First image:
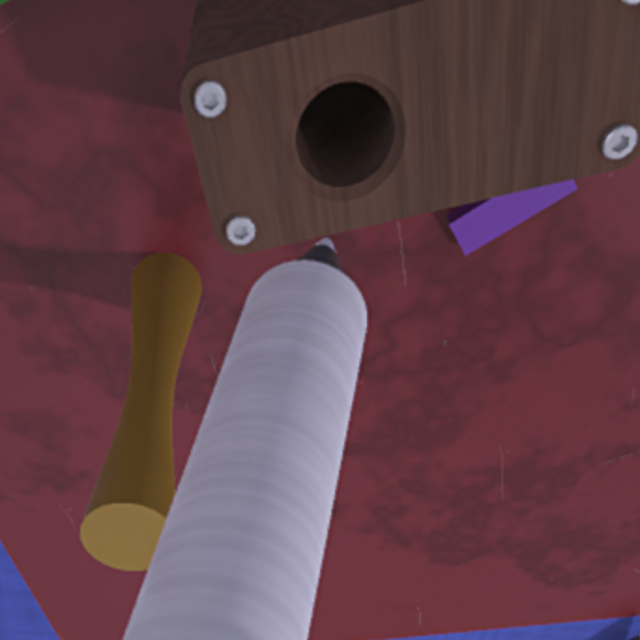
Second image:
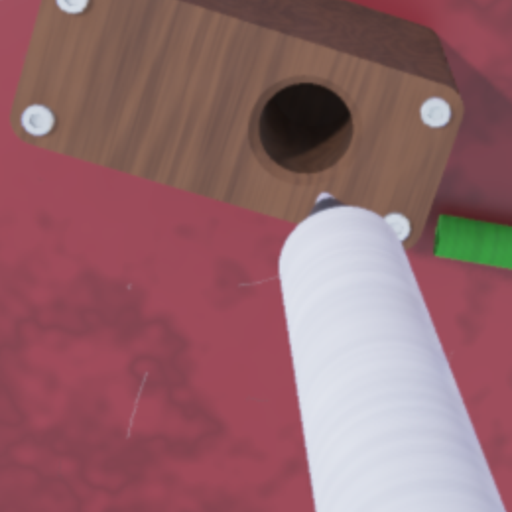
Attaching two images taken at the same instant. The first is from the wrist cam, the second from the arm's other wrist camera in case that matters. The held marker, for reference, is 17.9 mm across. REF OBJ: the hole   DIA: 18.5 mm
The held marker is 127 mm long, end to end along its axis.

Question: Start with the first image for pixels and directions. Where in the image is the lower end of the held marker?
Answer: (326, 243)

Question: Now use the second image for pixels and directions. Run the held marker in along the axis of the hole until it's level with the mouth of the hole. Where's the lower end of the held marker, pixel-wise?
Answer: (330, 137)

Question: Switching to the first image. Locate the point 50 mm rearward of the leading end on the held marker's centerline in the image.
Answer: (273, 436)

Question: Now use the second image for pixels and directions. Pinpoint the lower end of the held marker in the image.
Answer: (324, 197)

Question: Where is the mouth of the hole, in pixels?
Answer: (305, 131)

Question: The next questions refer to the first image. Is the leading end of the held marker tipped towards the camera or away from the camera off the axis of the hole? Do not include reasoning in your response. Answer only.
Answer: Away

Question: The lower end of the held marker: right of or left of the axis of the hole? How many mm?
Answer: Left, 5.0 mm

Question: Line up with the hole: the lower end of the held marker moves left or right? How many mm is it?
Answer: Right, 5.0 mm

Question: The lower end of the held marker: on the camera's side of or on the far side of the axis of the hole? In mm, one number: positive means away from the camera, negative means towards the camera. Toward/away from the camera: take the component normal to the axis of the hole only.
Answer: 0.4

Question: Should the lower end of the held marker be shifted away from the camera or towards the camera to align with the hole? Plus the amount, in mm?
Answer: Towards, 0.4 mm

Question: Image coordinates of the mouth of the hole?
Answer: (345, 140)

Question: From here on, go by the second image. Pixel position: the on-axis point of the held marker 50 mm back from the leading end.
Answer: (370, 368)

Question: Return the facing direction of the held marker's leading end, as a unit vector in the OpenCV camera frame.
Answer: [-0.20, -0.30, 0.93]

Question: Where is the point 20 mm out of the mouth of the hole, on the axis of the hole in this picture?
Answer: (299, 161)

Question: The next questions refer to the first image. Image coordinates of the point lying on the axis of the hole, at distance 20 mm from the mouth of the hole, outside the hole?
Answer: (351, 190)

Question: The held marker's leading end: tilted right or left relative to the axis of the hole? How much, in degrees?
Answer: Right, 10°

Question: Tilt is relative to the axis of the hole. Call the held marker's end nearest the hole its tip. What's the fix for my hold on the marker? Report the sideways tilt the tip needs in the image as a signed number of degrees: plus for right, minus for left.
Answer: -10°

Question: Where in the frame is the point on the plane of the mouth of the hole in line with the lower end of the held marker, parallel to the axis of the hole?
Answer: (318, 148)
